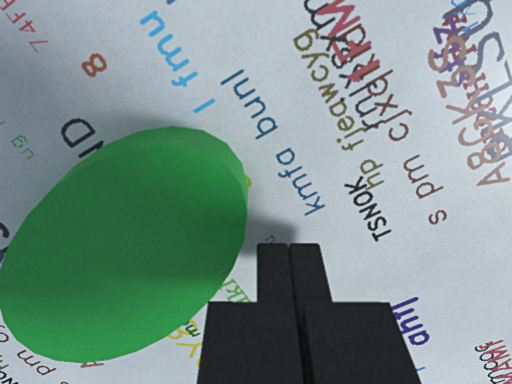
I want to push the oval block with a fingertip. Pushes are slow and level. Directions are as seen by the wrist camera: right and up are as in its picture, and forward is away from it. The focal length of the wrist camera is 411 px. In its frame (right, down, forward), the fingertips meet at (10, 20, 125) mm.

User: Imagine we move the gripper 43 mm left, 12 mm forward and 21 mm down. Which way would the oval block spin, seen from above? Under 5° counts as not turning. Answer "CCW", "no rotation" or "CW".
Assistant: CW

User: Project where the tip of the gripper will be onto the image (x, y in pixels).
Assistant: (154, 314)
